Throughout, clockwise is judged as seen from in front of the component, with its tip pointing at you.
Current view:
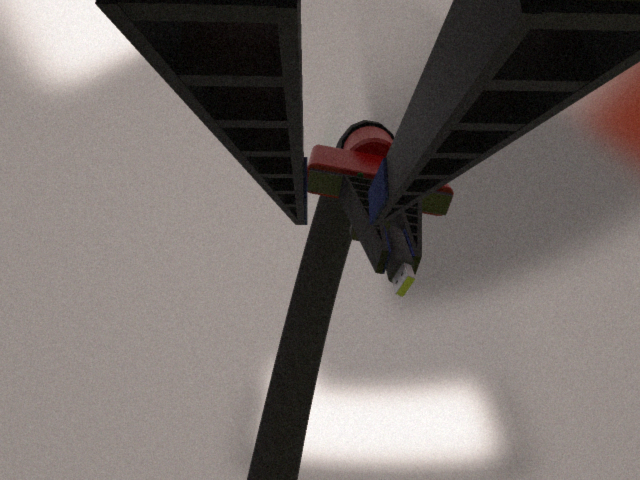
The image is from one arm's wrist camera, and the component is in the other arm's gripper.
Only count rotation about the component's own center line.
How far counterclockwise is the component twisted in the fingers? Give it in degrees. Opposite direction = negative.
-14
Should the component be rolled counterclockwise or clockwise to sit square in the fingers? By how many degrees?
counterclockwise, 14°
